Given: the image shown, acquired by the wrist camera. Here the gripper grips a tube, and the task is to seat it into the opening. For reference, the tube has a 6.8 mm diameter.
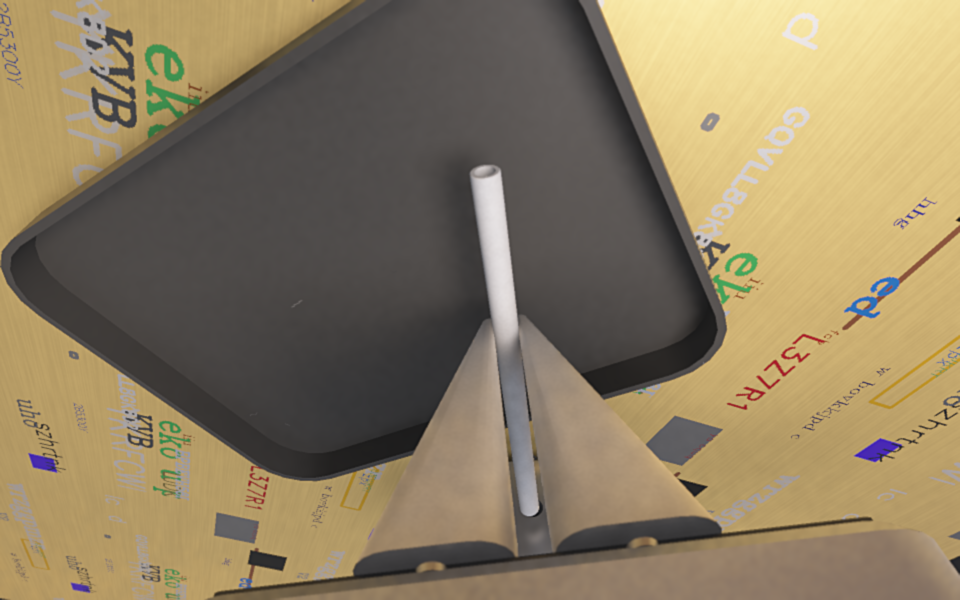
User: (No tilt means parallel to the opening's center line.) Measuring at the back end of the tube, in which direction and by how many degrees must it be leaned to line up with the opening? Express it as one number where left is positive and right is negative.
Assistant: +3°
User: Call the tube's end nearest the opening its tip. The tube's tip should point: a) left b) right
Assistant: b
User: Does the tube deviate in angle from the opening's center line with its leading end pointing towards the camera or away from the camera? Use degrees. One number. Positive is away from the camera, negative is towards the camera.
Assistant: -3
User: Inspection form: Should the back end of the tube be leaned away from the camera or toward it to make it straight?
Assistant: The back end should be leaned 3° toward the camera.
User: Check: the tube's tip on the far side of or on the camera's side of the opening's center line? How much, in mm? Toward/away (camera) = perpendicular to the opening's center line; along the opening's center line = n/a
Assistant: 3.6 mm to the camera's side
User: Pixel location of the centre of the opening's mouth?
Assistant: [533, 507]
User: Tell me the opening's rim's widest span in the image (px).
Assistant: 19
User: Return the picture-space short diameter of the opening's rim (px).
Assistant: 18
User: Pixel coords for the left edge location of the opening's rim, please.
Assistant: [524, 509]
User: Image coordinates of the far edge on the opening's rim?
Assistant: [531, 499]
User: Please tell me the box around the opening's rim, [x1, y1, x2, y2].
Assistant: [523, 498, 543, 516]
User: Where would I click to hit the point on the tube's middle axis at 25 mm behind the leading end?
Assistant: [523, 466]
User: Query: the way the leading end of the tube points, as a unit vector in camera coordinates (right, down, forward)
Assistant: [0.13, 0.77, 0.62]
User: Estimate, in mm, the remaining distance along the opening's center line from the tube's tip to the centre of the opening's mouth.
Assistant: 7.5 mm
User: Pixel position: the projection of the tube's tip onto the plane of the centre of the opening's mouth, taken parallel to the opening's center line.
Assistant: [531, 517]
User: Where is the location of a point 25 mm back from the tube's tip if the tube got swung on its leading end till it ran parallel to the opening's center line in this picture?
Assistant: [520, 470]
